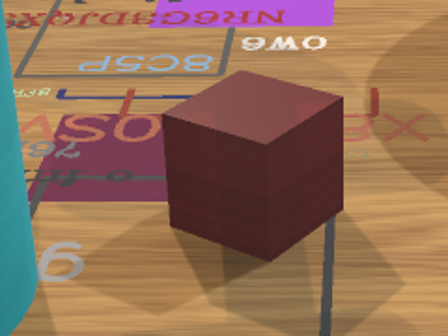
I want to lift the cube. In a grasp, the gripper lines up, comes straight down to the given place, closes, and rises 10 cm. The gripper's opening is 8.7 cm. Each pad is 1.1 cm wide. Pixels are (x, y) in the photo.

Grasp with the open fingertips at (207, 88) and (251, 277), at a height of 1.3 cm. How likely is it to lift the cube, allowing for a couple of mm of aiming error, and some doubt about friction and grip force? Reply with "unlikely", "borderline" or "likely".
borderline
